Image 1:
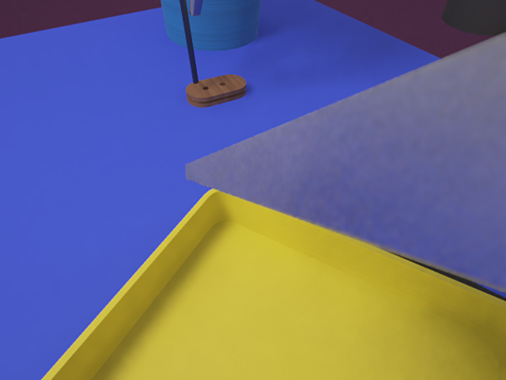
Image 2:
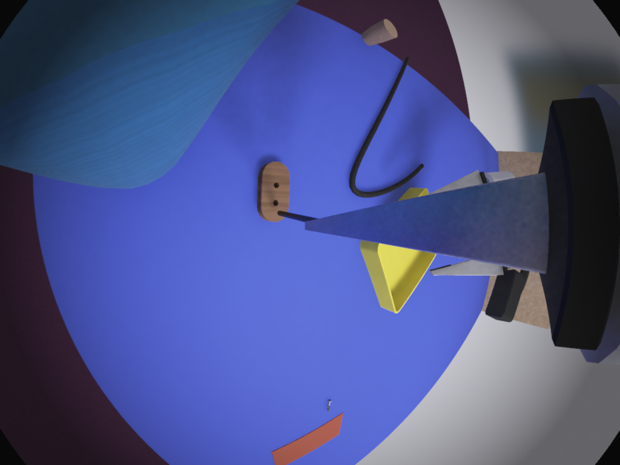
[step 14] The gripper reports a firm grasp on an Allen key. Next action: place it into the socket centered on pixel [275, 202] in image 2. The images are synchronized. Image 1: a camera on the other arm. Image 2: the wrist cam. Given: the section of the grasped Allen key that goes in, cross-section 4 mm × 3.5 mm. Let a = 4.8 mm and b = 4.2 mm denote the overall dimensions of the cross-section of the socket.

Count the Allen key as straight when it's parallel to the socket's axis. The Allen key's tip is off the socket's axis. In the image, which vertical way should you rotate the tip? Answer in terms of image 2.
Down
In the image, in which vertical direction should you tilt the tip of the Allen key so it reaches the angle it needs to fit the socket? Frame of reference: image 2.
Down
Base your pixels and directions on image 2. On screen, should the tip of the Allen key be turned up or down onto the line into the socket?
down
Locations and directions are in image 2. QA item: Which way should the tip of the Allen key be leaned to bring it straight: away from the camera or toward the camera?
The tip should be leaned 6° toward the camera.
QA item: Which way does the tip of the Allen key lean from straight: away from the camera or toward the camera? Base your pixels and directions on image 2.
The tip leans 6° away from the camera.
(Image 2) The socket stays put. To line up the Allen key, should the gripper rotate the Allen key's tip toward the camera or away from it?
Rotate the tip 6° toward the camera.
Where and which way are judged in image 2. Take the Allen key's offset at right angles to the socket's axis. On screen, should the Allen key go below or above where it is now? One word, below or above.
above
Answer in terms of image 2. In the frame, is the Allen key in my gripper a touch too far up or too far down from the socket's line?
down
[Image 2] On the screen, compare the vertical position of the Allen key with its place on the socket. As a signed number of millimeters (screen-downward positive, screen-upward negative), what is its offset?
+7.2 mm
